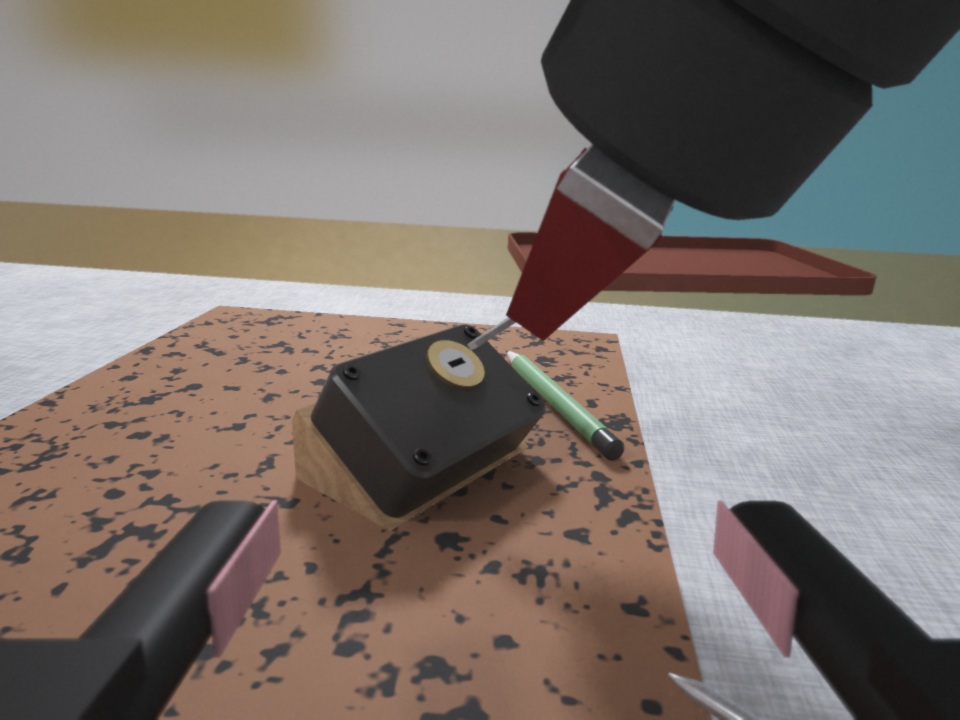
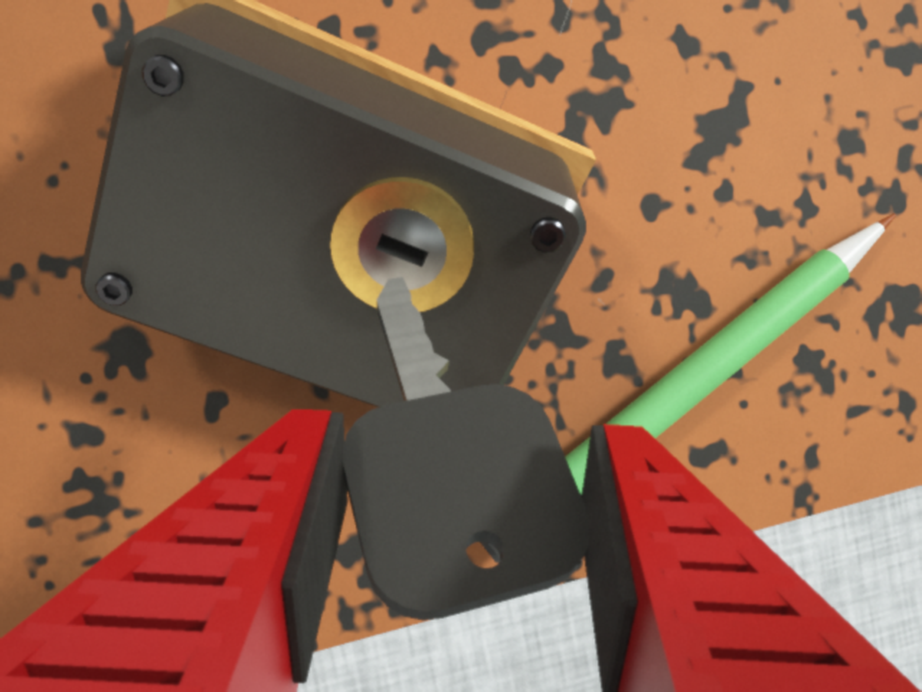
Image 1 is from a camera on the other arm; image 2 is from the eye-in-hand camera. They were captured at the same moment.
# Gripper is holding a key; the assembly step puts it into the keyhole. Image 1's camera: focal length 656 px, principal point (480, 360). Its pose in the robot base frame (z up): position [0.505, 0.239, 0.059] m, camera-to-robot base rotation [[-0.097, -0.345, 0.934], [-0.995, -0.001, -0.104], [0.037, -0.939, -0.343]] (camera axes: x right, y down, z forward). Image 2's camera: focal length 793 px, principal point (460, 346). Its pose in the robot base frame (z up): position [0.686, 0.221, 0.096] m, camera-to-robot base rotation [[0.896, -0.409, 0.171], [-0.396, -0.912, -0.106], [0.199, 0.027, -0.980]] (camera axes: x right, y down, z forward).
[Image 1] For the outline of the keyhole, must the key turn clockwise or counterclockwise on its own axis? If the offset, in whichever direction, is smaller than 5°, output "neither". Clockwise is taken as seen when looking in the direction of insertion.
clockwise

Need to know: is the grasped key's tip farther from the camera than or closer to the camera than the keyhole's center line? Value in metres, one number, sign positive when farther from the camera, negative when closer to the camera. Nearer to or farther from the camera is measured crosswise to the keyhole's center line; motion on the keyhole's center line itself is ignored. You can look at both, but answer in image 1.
0.000

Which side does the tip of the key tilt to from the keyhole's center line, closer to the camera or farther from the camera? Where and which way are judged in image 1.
closer

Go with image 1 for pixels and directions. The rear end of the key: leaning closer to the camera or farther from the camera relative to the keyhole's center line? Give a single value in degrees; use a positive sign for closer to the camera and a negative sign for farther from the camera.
-18

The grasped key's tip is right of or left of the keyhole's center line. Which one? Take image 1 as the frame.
right

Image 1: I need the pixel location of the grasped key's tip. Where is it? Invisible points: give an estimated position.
(469, 346)

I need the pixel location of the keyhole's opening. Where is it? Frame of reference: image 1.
(456, 362)

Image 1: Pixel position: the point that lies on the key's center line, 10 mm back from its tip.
(495, 330)

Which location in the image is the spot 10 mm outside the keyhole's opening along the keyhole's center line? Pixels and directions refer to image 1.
(469, 341)

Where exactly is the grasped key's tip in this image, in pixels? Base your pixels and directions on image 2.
(395, 282)

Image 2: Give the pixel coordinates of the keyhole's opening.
(402, 250)

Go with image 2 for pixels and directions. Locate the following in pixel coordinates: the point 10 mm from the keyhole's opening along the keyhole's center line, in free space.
(396, 282)

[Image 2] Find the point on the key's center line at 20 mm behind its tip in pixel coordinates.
(436, 410)

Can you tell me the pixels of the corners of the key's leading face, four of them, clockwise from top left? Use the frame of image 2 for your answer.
(388, 279), (402, 276), (402, 286), (387, 288)

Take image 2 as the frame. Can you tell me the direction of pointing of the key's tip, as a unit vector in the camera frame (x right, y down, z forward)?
[-0.29, -0.79, 0.54]

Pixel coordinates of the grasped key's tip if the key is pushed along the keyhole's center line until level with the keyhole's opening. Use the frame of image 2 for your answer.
(400, 256)

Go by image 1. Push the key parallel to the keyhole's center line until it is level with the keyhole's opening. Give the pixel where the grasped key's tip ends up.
(458, 364)
